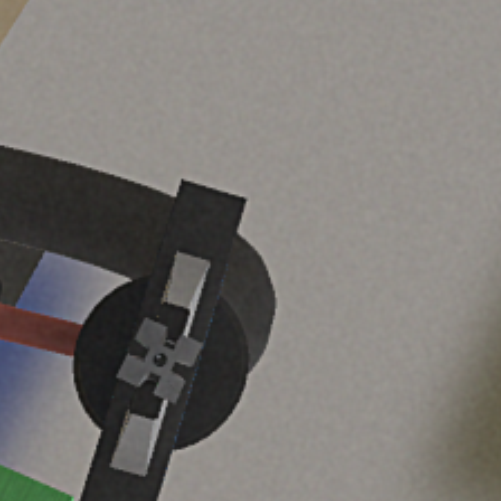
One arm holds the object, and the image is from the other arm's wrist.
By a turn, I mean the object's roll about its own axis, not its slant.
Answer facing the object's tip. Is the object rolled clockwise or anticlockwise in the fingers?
clockwise

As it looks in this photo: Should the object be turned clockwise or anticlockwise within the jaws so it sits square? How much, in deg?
9° anticlockwise

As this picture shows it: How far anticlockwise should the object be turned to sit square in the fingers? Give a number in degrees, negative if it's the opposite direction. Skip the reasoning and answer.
9
